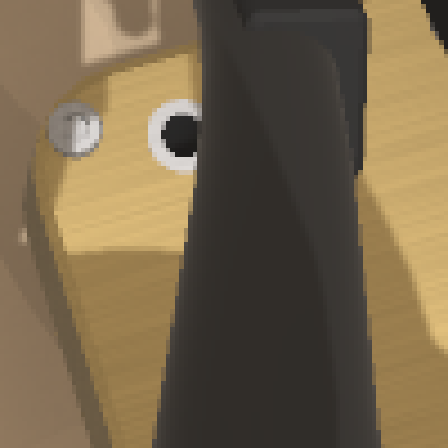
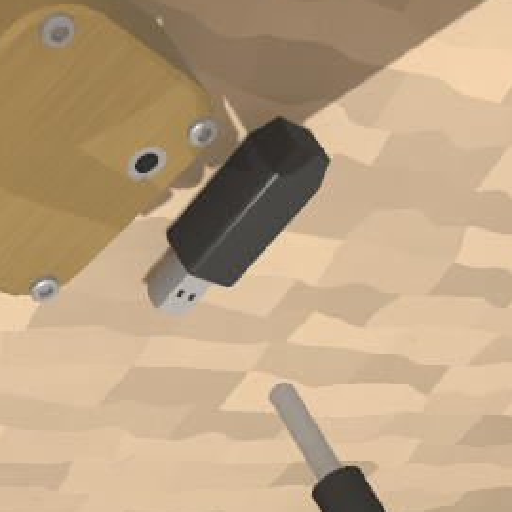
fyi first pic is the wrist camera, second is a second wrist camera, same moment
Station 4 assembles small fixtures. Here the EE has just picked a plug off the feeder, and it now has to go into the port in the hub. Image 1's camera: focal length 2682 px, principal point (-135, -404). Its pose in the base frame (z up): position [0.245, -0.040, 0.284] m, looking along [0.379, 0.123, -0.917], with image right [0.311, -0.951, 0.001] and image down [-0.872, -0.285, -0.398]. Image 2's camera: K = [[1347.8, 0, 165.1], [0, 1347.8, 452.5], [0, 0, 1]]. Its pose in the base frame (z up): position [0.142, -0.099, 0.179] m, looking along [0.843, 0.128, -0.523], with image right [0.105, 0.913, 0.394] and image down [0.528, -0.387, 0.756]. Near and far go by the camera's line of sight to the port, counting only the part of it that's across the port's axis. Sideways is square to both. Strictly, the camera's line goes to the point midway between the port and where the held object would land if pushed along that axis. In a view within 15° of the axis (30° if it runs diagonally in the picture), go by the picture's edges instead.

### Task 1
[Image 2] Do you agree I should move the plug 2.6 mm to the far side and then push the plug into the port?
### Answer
Yes. It's already straight, so go ahead.
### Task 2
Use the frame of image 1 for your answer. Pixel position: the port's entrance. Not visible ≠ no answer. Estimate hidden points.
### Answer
(183, 135)
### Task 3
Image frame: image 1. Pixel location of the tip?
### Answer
(262, 23)
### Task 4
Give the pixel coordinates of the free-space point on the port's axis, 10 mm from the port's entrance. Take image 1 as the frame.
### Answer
(195, 113)
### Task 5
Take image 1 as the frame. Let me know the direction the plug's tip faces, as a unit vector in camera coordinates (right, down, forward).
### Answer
[0.00, 0.42, 0.91]
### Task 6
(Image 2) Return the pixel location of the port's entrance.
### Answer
(146, 163)
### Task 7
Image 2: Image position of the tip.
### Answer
(279, 389)
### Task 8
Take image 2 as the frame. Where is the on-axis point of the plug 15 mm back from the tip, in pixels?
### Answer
(326, 467)
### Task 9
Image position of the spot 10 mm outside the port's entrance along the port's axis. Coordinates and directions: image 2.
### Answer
(169, 201)
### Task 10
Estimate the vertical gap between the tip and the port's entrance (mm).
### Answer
54.2
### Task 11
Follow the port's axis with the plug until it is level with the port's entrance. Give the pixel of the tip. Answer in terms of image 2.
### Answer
(139, 155)
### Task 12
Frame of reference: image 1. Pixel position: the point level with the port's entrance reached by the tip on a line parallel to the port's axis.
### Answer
(187, 162)
